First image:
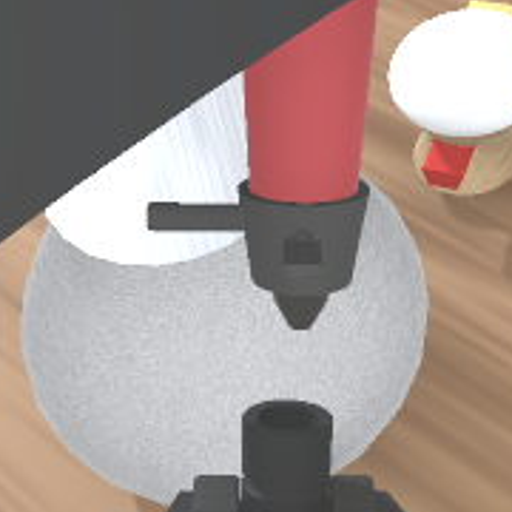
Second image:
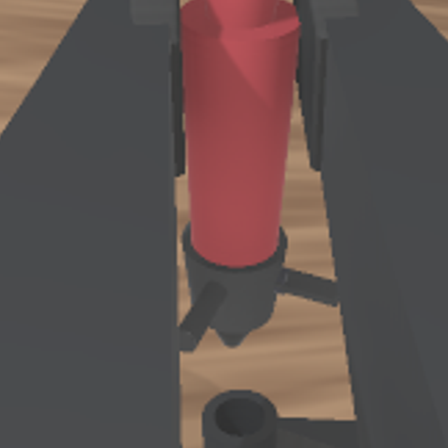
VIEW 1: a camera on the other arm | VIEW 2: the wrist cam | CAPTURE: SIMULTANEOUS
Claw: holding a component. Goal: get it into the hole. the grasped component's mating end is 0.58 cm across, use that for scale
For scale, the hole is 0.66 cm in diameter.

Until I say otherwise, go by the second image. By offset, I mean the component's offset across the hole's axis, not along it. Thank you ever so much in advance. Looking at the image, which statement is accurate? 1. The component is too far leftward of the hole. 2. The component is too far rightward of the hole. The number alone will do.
1
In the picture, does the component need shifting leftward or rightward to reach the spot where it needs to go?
It needs shifting rightward.
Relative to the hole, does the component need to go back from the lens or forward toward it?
Forward toward the lens, 1.4 mm.
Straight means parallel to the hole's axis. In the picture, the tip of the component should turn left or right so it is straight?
right
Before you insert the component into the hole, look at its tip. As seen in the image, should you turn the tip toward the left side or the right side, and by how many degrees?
The right side, 3 degrees
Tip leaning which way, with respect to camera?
Away from the camera.
